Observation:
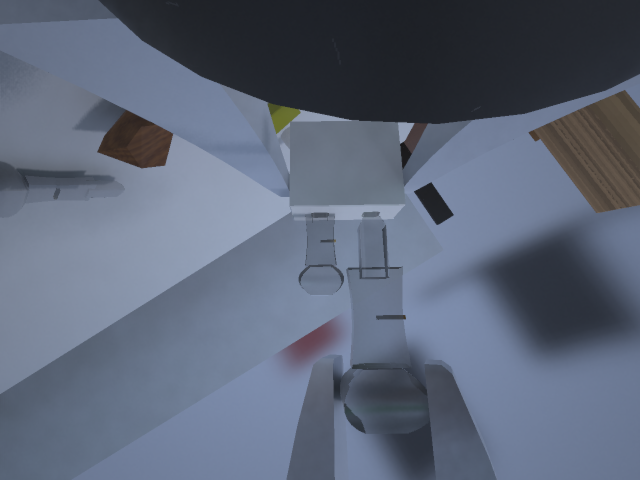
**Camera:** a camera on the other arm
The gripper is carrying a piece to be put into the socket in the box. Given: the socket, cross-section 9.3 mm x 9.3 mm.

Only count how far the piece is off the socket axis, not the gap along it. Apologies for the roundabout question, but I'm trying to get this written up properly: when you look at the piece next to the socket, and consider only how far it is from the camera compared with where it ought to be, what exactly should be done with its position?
Move it farther from the camera
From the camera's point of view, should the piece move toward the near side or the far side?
Toward the far side.
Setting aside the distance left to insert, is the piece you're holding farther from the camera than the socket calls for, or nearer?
Nearer
